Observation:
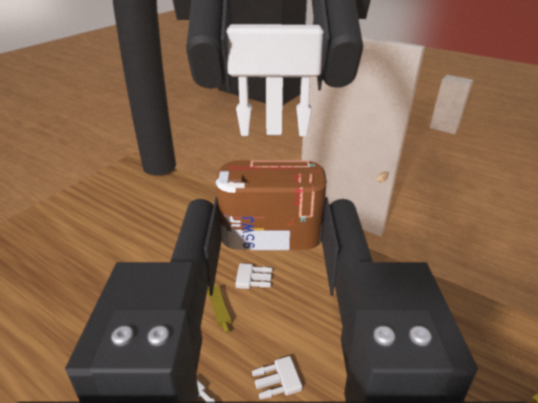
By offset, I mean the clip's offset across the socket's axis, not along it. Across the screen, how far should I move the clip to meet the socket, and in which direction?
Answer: 1.3 mm to the right

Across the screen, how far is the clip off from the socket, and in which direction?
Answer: 1.3 mm to the left

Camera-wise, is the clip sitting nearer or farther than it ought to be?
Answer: farther

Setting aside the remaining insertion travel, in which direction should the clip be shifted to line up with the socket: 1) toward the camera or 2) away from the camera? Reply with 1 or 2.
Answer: 1
